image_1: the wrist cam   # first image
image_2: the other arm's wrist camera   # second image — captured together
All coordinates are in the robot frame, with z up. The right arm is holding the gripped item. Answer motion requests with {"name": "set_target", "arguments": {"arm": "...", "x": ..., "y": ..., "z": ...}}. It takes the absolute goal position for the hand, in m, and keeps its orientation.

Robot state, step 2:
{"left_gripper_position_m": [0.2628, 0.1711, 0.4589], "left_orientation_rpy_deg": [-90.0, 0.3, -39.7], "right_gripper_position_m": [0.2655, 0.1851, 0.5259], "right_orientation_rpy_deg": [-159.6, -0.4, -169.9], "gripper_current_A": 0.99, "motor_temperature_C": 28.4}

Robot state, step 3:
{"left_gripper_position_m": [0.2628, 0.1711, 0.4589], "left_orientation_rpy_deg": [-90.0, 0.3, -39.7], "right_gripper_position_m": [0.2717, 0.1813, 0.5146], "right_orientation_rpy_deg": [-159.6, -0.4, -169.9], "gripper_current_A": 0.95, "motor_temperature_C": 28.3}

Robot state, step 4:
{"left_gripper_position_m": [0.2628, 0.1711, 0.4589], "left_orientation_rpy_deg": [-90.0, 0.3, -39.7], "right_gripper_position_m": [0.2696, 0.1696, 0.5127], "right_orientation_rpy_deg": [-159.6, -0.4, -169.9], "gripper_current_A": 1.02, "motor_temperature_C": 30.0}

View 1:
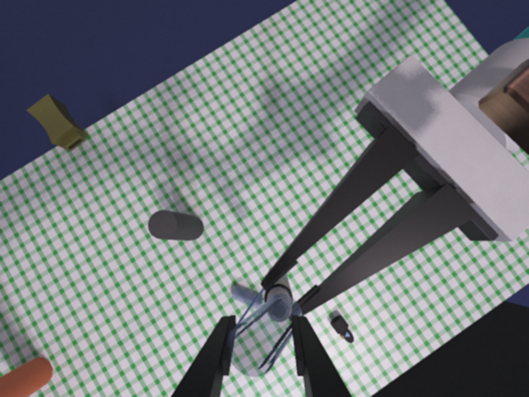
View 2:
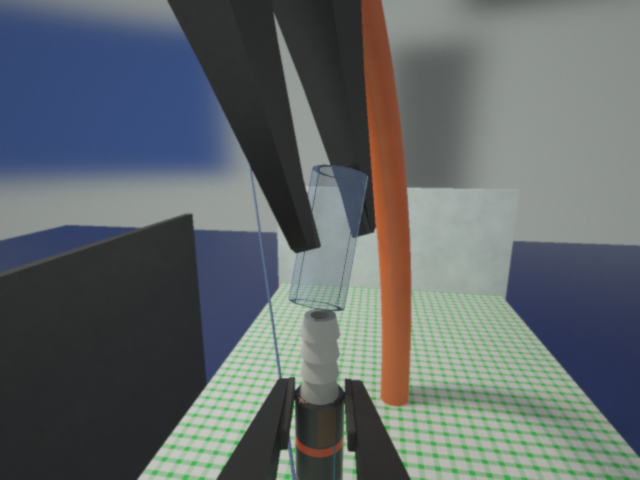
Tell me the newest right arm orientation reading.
[-159.6, -0.4, -169.9]

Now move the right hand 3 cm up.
{"name": "set_target", "arguments": {"arm": "right", "x": 0.2696, "y": 0.1696, "z": 0.5427}}

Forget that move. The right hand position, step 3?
[0.2717, 0.1813, 0.5146]
